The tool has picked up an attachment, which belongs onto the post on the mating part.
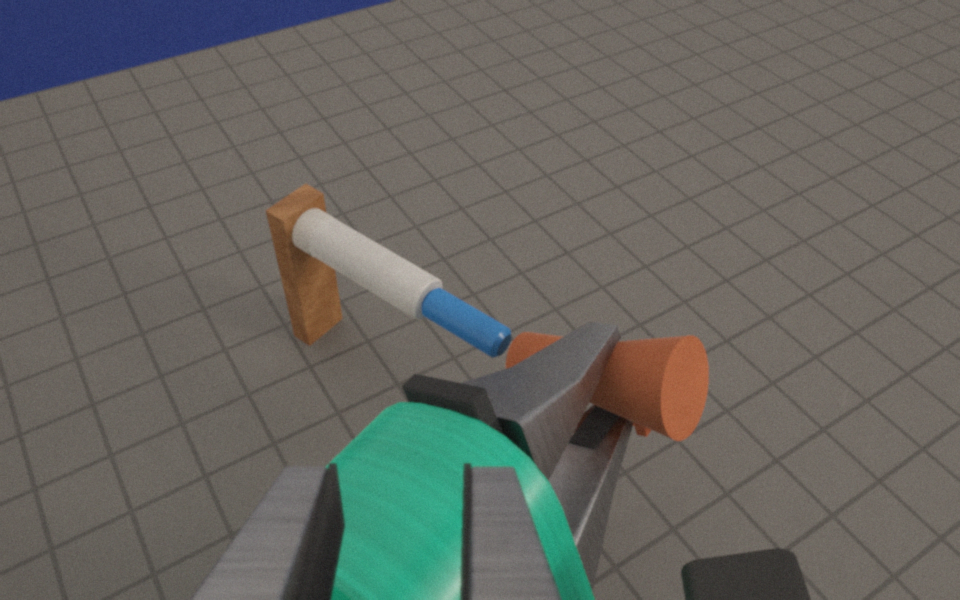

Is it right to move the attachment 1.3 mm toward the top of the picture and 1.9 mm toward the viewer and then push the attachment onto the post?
No. Swing the attachment's tail end 17° toward the bottom of the picture and 21° away from the viewer, pivoting on its leading end. Then make that move, and guide it straight on.
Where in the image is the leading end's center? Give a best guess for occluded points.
[523, 360]
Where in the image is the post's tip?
[504, 345]
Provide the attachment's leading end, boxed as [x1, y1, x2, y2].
[505, 331, 540, 390]
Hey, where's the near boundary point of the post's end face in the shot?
[500, 342]
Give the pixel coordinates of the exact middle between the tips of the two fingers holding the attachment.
[615, 362]
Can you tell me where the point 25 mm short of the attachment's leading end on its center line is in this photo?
[585, 371]
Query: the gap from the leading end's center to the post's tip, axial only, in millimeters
8.2
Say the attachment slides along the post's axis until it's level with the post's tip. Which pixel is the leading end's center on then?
[504, 349]
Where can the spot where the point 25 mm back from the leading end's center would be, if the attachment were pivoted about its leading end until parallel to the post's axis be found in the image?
[585, 398]
